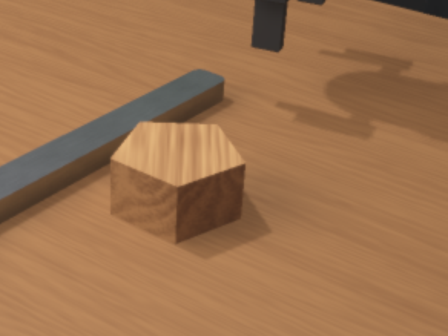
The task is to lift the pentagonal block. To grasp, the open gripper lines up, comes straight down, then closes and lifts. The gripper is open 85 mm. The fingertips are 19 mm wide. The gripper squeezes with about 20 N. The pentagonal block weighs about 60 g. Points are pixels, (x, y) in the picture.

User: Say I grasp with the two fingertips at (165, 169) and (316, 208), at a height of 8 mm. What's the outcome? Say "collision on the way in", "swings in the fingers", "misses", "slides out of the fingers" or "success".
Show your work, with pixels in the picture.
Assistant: Way in: a finger hits the pentagonal block at (157, 122).
Answer: collision on the way in
